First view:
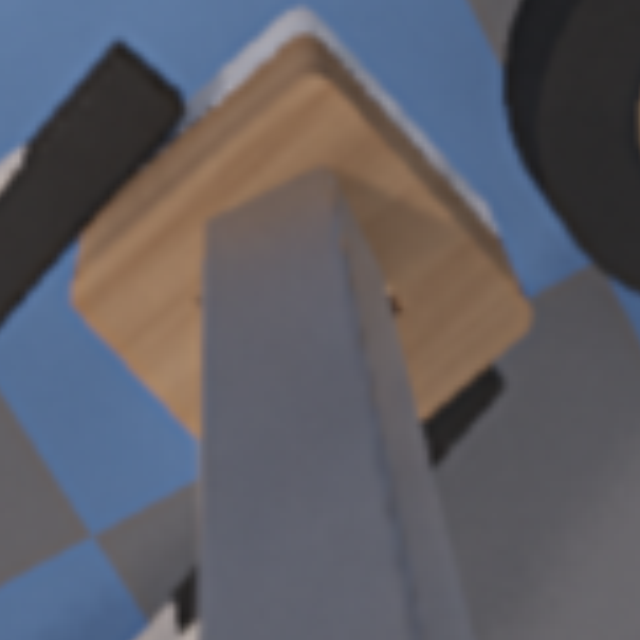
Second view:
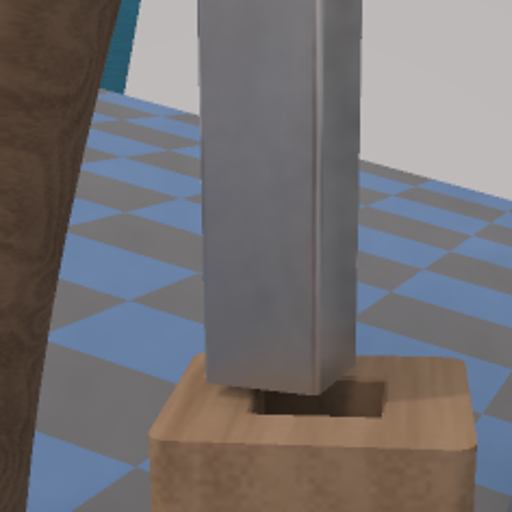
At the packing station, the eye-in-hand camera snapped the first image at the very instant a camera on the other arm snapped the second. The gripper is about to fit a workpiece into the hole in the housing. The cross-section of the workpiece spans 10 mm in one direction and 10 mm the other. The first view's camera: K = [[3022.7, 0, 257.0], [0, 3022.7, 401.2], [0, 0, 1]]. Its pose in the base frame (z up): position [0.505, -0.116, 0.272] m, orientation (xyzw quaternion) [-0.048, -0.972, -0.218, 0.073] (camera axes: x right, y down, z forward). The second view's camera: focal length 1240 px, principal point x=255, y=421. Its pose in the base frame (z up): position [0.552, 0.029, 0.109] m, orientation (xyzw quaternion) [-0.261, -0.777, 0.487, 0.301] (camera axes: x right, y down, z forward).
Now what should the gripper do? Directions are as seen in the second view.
Turn the workpiece 16° counterclockwise, as seen from its back end. Move the workpiece 3.1 mm right and 2.5 mm towards the camera. Then slide it straight in.
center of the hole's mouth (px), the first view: x=301, y=305
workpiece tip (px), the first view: x=294, y=255
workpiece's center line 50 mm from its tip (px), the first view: x=318, y=452
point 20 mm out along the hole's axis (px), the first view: x=310, y=377
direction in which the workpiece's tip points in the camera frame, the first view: [-0.01, -0.26, 0.96]
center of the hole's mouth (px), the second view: x=320, y=394
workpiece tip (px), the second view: x=282, y=372
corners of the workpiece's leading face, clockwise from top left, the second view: x=202, y=382, x=250, y=351, x=357, y=362, x=318, y=396
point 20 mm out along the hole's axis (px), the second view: x=322, y=147
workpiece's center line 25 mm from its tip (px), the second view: x=281, y=62
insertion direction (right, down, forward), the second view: [0.01, 0.95, 0.33]
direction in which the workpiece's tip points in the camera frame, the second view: [0.01, 0.95, 0.33]
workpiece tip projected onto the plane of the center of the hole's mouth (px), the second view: x=282, y=385
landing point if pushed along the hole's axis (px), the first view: x=293, y=251
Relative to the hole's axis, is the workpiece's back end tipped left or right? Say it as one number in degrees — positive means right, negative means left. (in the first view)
0
